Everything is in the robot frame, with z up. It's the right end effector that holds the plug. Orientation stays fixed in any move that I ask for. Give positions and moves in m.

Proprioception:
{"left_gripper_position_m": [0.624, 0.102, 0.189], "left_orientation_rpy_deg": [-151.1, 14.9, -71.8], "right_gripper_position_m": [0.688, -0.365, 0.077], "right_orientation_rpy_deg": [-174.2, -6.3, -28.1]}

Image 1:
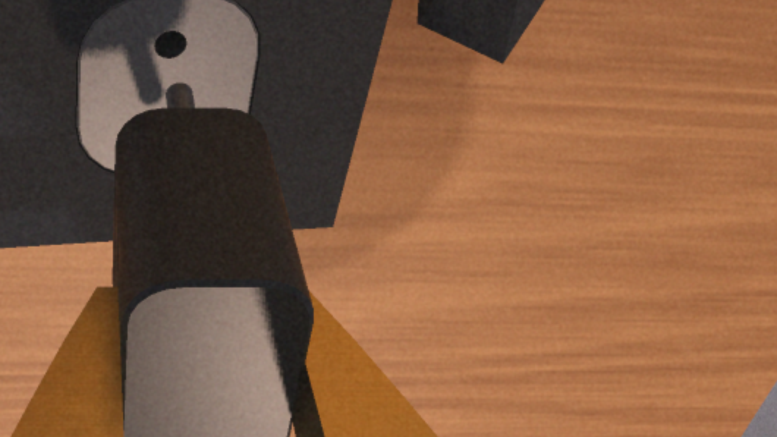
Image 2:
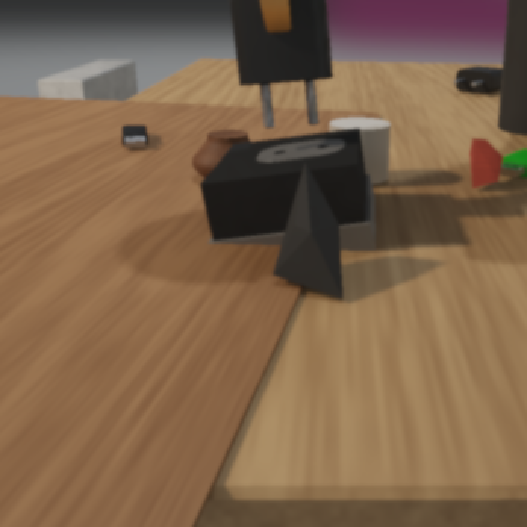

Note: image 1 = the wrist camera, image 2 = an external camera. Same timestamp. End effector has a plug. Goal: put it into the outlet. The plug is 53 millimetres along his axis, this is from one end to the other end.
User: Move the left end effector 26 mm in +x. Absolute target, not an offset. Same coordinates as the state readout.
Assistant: [0.650, 0.102, 0.189]
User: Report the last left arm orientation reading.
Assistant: [-151.1, 14.9, -71.8]
